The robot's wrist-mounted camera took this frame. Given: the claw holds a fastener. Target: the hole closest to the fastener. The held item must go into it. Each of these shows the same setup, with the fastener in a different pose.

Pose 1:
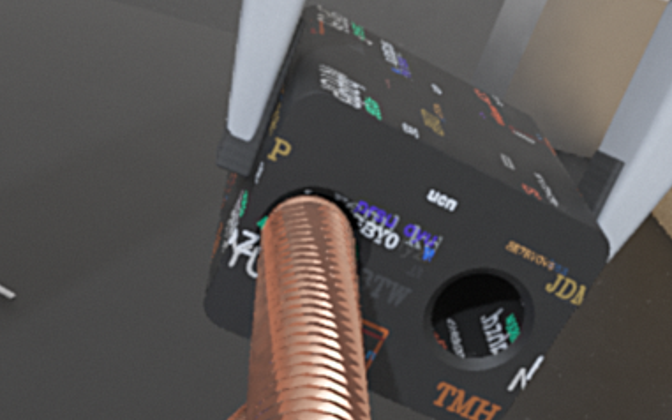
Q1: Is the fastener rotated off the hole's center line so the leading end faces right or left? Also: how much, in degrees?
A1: 0°

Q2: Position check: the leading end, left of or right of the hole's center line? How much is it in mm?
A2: left, 1.3 mm

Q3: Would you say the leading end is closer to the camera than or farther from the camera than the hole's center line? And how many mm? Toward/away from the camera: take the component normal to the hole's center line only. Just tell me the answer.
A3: closer, 1.3 mm

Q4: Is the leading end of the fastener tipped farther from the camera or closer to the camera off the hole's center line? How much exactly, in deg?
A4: 0°
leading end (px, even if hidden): [307, 239]
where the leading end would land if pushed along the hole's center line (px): [307, 238]

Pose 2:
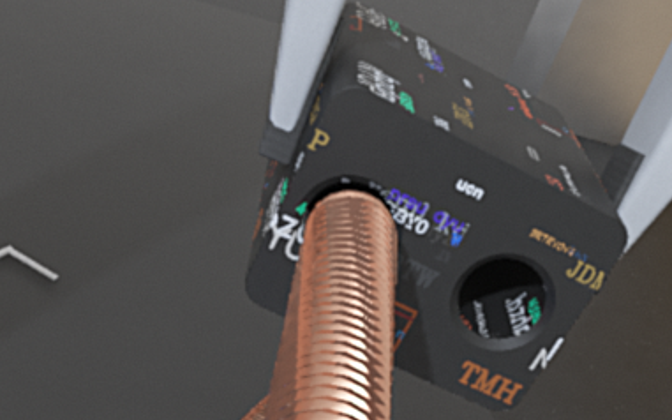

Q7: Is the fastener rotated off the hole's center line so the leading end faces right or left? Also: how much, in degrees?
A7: right, 3°

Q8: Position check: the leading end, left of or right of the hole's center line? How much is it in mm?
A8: right, 0.6 mm

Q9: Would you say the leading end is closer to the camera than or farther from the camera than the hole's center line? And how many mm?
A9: closer, 5.8 mm

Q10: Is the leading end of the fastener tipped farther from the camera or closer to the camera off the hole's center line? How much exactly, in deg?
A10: 0°
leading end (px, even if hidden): [350, 234]
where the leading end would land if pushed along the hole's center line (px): [350, 204]

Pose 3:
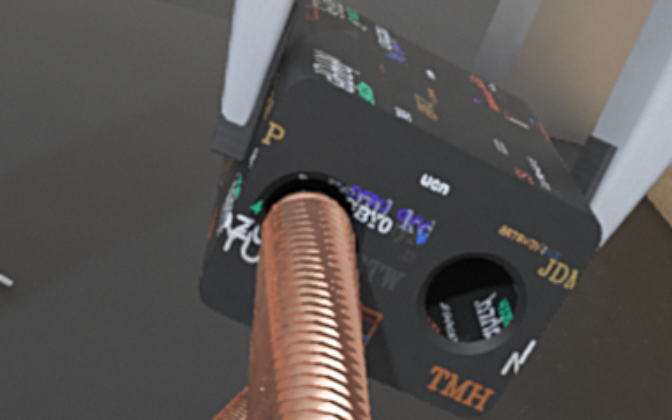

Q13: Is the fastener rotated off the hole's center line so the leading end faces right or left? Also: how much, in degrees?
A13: 0°

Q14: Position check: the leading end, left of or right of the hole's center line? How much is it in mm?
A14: 0.0 mm

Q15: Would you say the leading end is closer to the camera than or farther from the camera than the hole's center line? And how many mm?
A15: 0.0 mm

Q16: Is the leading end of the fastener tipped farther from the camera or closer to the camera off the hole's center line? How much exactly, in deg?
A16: 0°
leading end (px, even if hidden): [307, 235]
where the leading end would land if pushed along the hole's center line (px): [307, 228]

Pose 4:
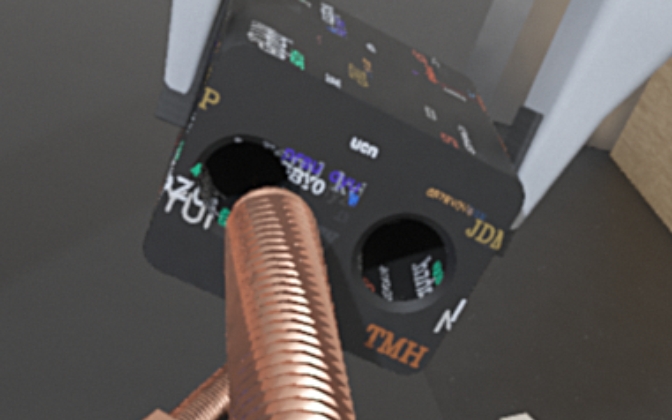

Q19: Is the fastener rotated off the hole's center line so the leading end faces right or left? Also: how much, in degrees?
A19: left, 4°

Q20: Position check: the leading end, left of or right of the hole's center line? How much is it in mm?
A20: right, 6.8 mm

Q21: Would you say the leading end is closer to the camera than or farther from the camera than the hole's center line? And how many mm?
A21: farther, 0.5 mm

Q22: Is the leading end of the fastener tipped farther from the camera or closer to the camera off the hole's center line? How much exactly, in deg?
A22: 0°
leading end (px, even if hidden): [271, 231]
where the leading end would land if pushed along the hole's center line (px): [273, 196]

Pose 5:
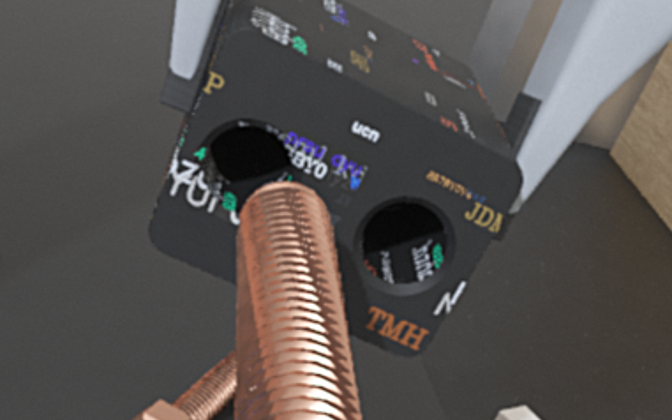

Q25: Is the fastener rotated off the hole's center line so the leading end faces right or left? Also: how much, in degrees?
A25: left, 3°

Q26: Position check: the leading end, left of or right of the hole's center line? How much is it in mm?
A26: right, 9.1 mm

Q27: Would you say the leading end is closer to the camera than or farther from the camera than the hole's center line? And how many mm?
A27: farther, 0.6 mm

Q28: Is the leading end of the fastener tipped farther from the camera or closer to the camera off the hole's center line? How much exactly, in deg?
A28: closer, 1°
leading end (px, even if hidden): [284, 225]
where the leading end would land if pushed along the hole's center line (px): [286, 180]

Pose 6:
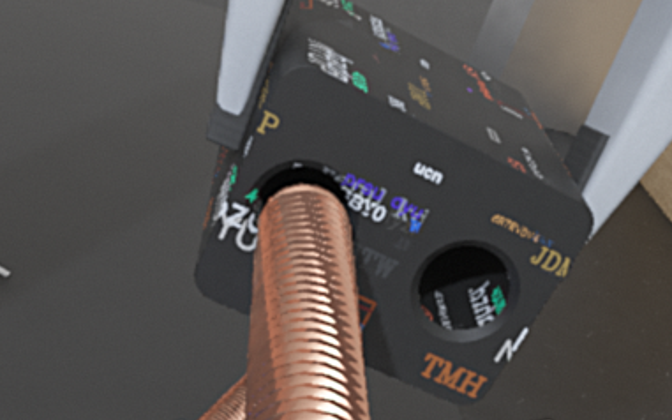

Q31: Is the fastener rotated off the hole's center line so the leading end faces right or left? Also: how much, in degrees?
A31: 0°

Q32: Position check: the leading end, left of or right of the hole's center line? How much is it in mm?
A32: right, 0.5 mm

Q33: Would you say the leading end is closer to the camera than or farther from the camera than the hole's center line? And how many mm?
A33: closer, 0.4 mm

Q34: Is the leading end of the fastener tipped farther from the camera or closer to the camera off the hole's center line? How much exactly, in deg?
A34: closer, 1°
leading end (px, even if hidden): [303, 228]
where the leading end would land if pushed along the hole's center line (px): [303, 215]

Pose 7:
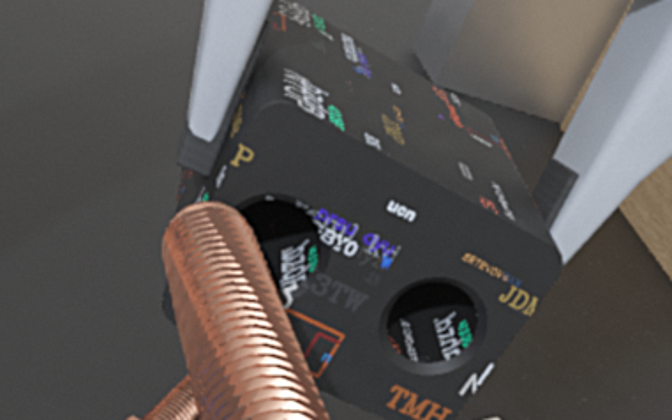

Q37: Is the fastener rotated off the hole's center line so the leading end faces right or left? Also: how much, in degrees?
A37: left, 8°

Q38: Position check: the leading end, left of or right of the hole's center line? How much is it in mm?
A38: left, 14.0 mm

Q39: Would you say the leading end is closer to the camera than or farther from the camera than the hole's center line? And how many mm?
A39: closer, 1.6 mm

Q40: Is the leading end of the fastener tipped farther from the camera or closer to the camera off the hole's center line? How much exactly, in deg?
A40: farther, 4°
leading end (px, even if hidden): [208, 245]
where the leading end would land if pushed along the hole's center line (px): [208, 239]
